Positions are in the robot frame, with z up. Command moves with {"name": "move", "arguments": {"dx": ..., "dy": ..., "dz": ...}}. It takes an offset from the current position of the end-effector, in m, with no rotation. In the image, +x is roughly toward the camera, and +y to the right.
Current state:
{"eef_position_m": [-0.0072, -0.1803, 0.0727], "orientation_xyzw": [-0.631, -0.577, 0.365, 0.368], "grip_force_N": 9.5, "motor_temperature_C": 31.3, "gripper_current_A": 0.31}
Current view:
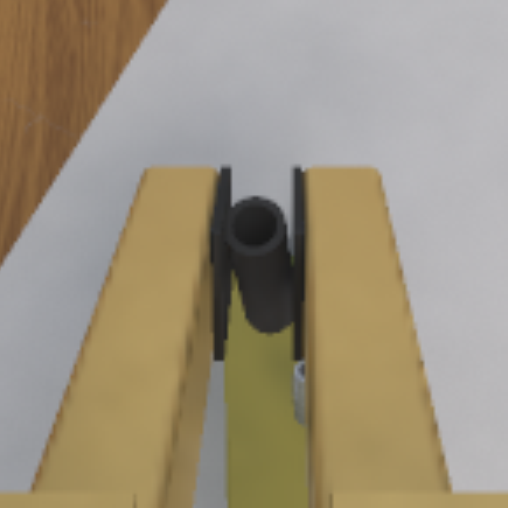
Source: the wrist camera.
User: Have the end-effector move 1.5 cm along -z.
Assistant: {"name": "move", "arguments": {"dx": 0.0000, "dy": 0.0000, "dz": -0.0150}}
